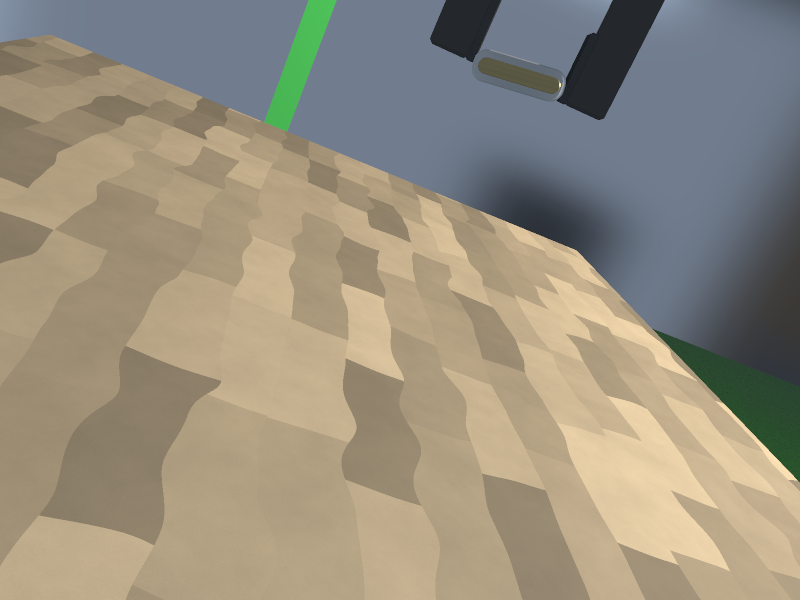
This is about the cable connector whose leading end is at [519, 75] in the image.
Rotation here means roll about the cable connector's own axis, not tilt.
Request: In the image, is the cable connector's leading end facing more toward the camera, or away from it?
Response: Toward
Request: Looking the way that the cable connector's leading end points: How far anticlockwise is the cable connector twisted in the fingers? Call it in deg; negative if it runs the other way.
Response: -7.6
